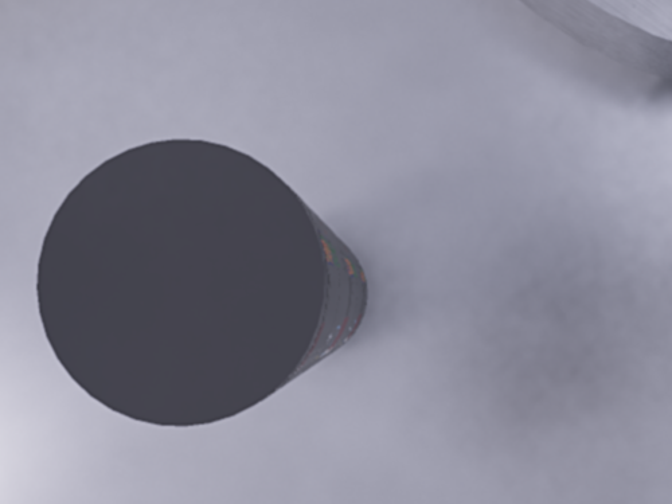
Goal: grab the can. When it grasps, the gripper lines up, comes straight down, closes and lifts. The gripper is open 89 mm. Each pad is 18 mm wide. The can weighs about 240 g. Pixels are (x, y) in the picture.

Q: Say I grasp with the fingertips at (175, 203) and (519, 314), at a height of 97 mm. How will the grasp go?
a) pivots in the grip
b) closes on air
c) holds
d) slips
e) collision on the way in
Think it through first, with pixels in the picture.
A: Way in: a finger hits the can at (98, 166).
Answer: e
